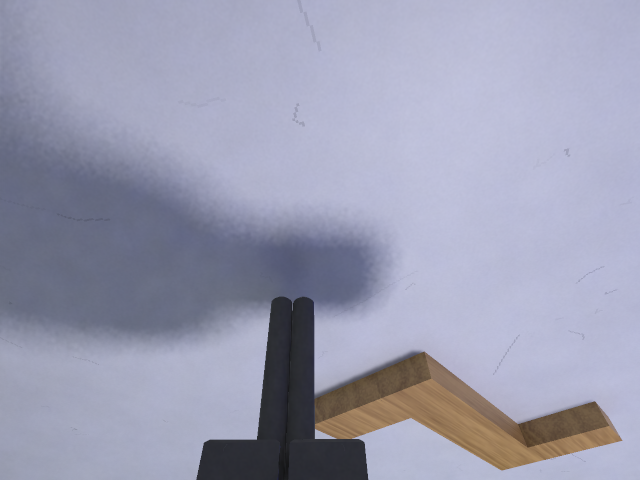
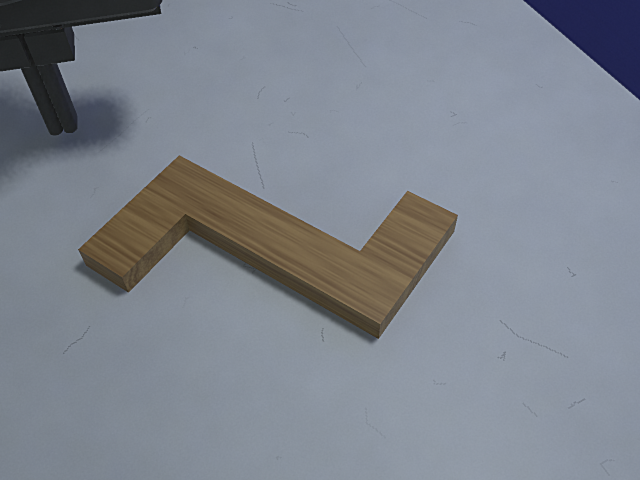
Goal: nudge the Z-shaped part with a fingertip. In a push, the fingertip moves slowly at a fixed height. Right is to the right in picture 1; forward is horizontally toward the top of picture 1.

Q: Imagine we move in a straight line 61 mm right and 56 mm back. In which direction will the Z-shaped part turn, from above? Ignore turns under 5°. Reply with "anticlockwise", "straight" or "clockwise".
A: straight

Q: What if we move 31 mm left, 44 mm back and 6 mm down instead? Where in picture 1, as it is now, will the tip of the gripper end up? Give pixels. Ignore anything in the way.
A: (224, 363)

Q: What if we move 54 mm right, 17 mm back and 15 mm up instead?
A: (456, 373)
